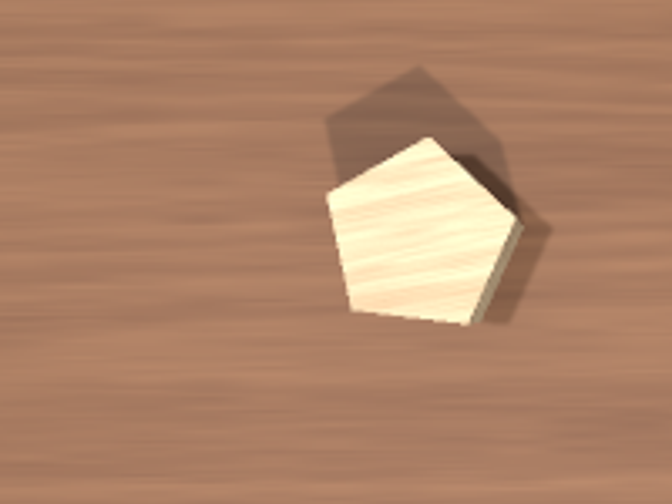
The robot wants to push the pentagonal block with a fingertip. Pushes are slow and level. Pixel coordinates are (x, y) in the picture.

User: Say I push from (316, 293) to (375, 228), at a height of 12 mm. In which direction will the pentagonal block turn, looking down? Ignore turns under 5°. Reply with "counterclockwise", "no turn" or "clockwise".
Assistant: clockwise
